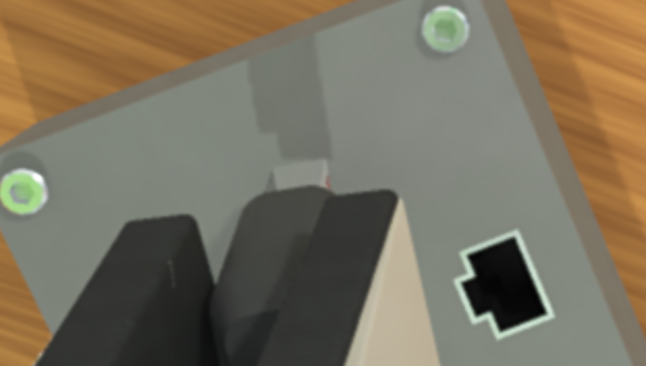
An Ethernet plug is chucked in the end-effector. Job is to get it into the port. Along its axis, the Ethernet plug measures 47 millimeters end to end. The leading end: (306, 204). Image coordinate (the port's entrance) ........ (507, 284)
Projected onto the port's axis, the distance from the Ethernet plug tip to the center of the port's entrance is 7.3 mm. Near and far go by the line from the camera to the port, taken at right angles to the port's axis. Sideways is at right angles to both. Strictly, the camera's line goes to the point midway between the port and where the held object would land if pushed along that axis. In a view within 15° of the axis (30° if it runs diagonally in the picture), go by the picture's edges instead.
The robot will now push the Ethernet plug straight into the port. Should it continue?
No. Swing the Ethernet plug's back end 7° left, pivoting on its leading end. Roll it 14° counterclockwise, as seen from its back end. Move the Ethernet plug 28.3 mm right and 3.0 mm farther from the camera. Then push it straight in.
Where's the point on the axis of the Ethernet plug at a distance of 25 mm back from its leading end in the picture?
(290, 275)
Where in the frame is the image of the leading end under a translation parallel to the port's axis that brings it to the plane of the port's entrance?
(318, 188)
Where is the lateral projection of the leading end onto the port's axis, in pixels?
(503, 304)
